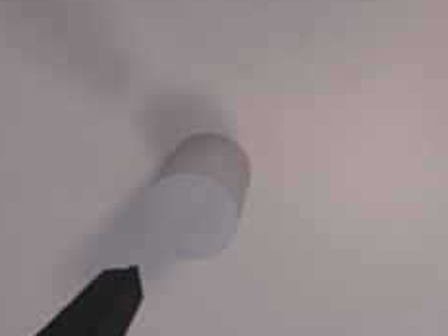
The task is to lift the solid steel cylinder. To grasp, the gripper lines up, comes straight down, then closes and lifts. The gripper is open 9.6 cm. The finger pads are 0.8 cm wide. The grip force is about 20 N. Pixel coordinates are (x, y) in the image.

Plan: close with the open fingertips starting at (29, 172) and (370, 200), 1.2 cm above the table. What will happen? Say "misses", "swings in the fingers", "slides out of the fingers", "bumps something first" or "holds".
holds
